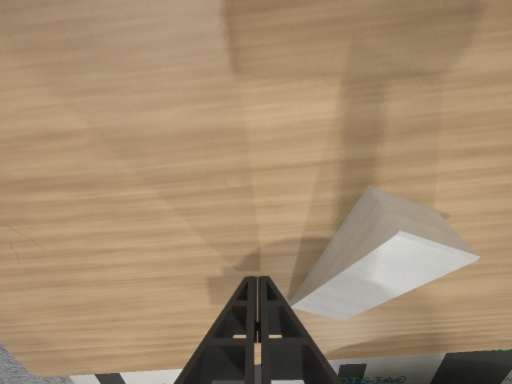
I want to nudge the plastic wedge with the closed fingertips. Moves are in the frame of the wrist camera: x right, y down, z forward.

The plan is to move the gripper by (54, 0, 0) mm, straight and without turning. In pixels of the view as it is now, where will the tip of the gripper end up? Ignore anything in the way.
(364, 287)

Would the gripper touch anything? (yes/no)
yes

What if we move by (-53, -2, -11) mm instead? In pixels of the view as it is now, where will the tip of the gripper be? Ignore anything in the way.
(141, 291)
